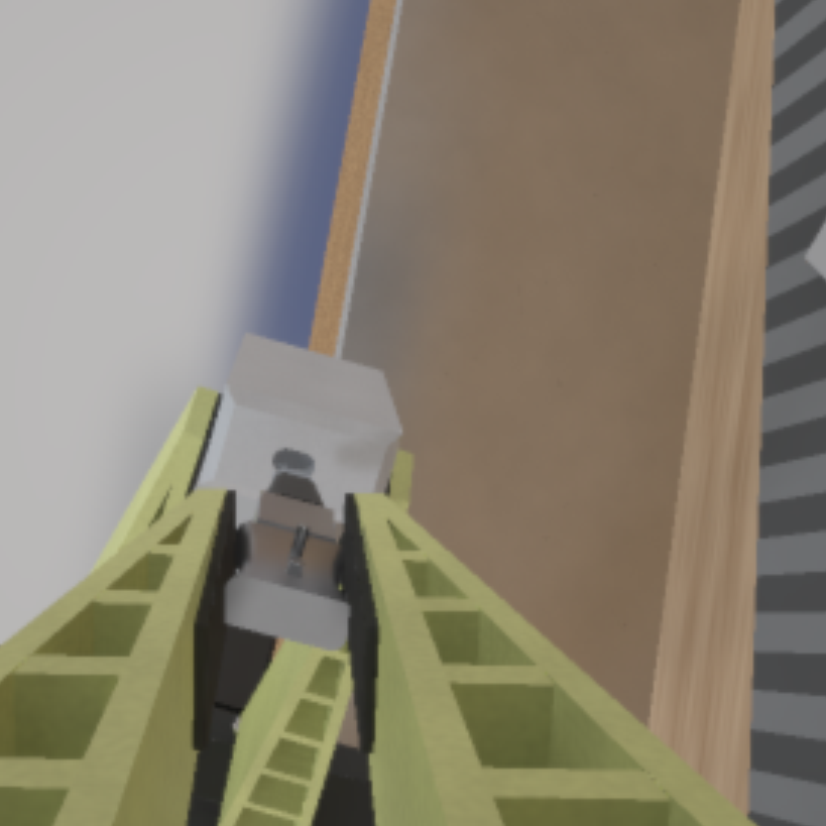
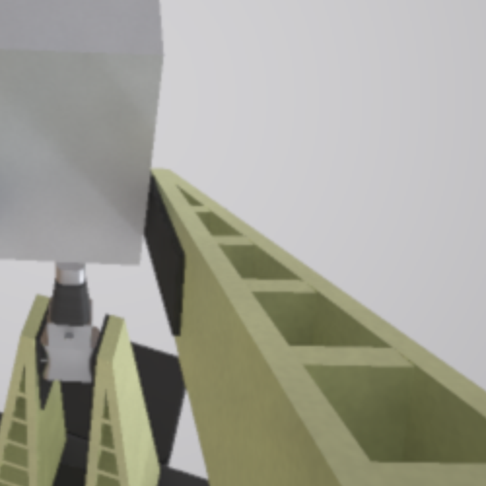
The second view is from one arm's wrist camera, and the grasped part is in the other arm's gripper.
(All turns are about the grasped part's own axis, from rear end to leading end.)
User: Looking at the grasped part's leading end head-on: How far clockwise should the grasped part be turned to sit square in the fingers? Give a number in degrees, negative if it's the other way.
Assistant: 14
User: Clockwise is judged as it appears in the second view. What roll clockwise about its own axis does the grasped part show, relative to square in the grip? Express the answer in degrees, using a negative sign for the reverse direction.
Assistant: -14
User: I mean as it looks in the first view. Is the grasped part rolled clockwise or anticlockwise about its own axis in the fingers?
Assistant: clockwise
